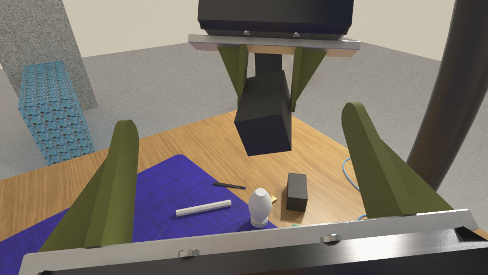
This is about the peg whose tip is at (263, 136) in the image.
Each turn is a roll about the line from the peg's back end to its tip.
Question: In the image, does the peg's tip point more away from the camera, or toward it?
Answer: toward
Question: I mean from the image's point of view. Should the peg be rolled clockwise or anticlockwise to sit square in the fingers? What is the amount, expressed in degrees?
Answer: clockwise, 17°
